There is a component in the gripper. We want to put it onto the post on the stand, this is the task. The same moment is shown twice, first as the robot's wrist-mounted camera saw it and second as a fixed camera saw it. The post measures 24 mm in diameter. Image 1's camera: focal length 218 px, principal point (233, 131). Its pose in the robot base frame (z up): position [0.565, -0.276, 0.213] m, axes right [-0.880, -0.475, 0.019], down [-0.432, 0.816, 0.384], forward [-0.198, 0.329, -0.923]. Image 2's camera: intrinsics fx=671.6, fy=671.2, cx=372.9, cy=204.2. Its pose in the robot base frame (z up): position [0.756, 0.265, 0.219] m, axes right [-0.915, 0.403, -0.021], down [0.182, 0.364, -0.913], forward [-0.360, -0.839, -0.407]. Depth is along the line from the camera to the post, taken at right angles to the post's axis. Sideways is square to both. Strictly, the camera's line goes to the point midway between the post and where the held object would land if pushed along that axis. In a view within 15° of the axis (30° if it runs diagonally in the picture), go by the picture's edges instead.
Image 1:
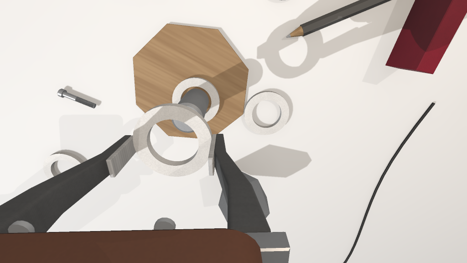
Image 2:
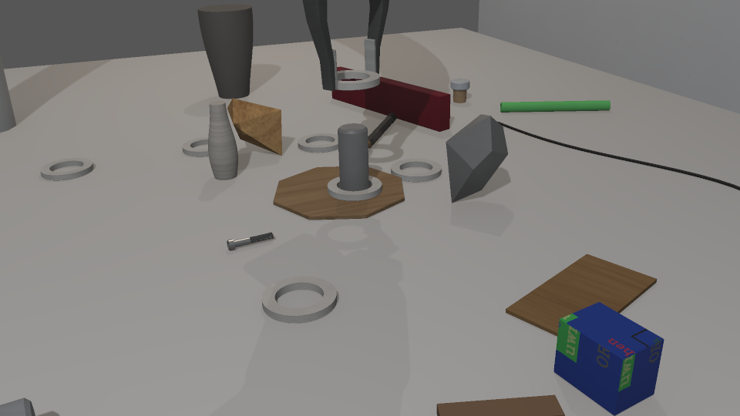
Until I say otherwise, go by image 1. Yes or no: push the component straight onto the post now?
Yes. It's lined up and straight, so slide it straight on.
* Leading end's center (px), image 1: (175, 139)
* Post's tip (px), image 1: (186, 119)
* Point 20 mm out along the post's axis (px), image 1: (181, 129)
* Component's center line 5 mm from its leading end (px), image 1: (173, 143)
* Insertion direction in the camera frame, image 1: [-0.02, -0.38, 0.92]
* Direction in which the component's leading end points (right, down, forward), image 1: [-0.02, -0.39, 0.92]
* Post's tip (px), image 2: (352, 127)
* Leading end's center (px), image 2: (351, 83)
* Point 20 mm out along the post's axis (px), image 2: (351, 102)
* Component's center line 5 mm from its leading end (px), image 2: (350, 76)
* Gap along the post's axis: 36 mm
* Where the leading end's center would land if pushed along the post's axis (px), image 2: (352, 127)
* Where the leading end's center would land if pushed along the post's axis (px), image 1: (185, 119)
